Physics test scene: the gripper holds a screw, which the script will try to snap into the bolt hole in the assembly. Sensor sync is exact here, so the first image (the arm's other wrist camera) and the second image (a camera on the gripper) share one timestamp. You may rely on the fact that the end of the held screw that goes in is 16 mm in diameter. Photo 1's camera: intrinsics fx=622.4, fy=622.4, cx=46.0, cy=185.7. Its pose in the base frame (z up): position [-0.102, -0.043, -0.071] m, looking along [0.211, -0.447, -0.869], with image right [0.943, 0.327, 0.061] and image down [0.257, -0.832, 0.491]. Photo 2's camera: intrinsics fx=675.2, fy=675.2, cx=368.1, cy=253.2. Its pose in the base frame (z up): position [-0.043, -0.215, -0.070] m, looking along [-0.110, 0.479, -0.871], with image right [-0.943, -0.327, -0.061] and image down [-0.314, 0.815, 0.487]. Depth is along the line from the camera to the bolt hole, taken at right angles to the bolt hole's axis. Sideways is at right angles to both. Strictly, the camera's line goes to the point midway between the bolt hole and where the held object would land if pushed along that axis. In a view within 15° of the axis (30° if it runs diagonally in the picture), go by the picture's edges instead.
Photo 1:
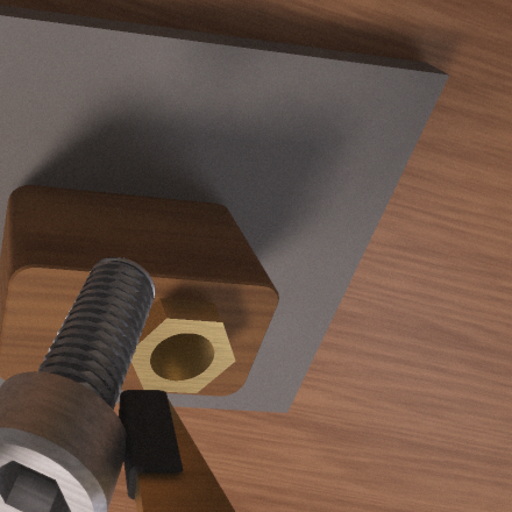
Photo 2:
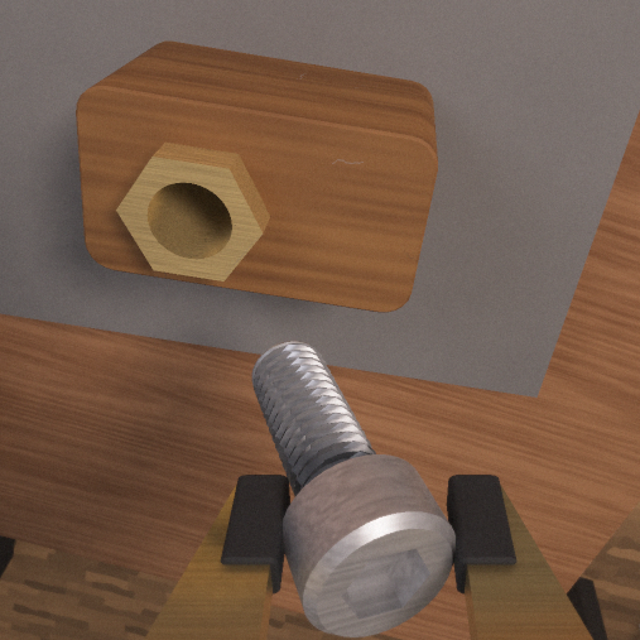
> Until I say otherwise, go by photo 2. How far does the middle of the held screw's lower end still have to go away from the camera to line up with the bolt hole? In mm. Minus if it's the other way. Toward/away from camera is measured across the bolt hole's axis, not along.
-20.8
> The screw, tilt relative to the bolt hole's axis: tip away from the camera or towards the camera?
Away
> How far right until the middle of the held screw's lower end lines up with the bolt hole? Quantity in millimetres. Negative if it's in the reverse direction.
-30.0
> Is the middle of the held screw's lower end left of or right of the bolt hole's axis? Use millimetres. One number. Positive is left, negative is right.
-30.0
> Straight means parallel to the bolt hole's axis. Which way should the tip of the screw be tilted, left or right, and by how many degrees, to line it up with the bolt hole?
Right, 22 degrees
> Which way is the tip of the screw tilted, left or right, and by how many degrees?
Left, 22 degrees
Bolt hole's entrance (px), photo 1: [182, 357]
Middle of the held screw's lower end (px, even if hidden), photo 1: [122, 283]
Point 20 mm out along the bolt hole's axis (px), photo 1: [203, 419]
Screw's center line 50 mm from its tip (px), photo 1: [40, 466]
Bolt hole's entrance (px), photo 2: [189, 222]
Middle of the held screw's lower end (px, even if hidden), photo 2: [286, 370]
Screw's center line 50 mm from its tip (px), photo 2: [374, 557]
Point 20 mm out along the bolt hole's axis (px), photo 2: [156, 272]
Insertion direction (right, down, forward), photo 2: [0.06, -0.49, 0.87]
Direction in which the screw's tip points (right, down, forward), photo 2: [-0.37, -0.43, 0.82]
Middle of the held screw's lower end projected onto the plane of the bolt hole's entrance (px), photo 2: [292, 349]
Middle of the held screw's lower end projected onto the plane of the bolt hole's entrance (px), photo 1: [117, 265]
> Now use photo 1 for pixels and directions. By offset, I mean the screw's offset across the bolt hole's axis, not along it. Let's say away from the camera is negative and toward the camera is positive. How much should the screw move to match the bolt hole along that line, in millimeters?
-35.5 mm
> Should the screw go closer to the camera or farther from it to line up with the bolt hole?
Farther
